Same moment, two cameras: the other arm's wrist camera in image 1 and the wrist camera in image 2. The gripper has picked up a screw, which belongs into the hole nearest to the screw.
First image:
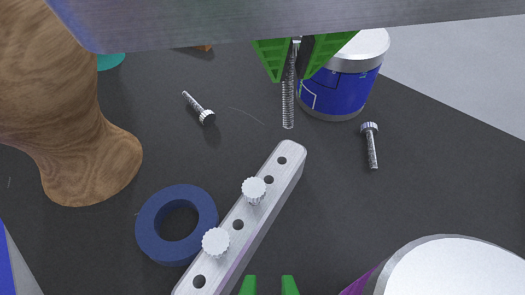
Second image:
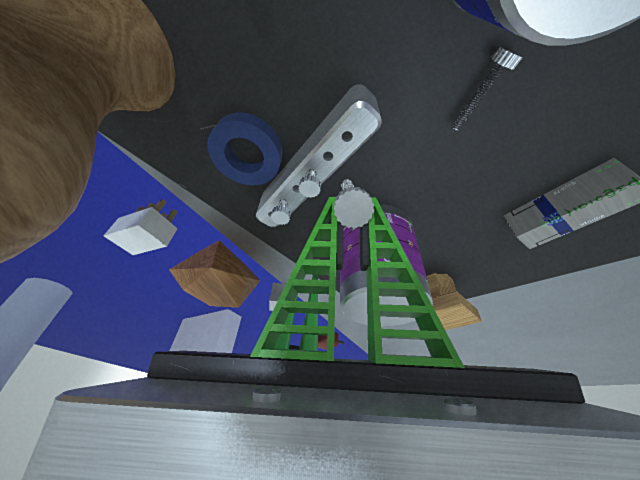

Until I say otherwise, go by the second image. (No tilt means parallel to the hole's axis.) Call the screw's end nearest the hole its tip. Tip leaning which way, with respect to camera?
Away from the camera.
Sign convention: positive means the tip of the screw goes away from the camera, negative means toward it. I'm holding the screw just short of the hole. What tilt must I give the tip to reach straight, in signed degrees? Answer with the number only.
-26
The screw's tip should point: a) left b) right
b
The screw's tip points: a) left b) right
a
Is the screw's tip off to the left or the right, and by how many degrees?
The left, 3°
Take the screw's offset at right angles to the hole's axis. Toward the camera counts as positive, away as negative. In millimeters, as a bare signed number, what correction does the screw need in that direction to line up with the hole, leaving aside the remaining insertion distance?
4.5
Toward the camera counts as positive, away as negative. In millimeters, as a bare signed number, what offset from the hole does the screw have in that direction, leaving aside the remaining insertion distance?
-4.5
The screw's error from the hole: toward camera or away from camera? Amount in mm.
Away from camera, 4.5 mm.
